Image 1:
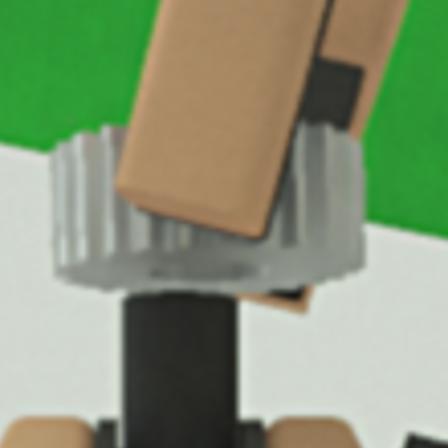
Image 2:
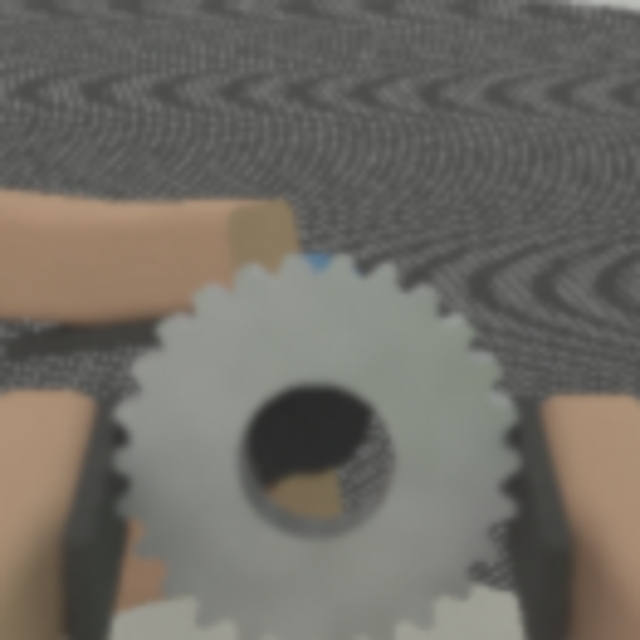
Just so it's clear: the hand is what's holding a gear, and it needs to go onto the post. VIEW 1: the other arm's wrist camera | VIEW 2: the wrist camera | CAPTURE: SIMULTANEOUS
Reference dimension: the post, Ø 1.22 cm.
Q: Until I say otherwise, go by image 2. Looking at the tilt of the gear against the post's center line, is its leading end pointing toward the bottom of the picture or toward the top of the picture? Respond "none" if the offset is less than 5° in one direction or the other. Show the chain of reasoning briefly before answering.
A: Leading end at [319, 444]
10 mm back along its center line: [316, 458]
If it were straight, that would be at [319, 461]
The difference has a component of 3.2 px toward the top of the picture
At about 12.51 px/mm, that's 3.2 / 12.51 = 0.3 mm
Its tail end leans asin(0.3 / 10) = 2° that way, so its leading end points toward the bottom of the picture
Answer: none
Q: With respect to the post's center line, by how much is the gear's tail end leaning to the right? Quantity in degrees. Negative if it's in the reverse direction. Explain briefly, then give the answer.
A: Leading end at [319, 444]
10 mm back along its center line: [316, 458]
If it were straight, that would be at [319, 461]
The difference has a component of 3.1 px to the left
At about 12.64 px/mm, that's 3.1 / 12.64 = 0.2 mm
Its tail end leans asin(0.2 / 10) = 1° that way, so its leading end points to the right
Answer: -1
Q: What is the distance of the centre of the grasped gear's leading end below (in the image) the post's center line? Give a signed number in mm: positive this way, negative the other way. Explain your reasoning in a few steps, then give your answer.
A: Leading end at [319, 444], post at [302, 407]
Gap along the axis ≈ 3.0 mm
Pushed straight on, it lands at [319, 439]
Its miss has a component of 32.7 px toward the bottom of the picture
Scale that way ≈ 11.61 px/mm
Offset = 32.7 / 11.61 = 2.8 mm
Answer: 2.8
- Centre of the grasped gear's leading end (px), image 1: [209, 272]
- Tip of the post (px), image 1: [179, 300]
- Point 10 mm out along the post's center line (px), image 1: [179, 202]
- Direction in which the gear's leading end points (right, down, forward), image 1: [0.03, 1.00, -0.04]
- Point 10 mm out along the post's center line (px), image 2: [300, 421]
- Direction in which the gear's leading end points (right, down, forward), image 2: [0.01, -0.12, 0.99]
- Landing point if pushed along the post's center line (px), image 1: [209, 301]
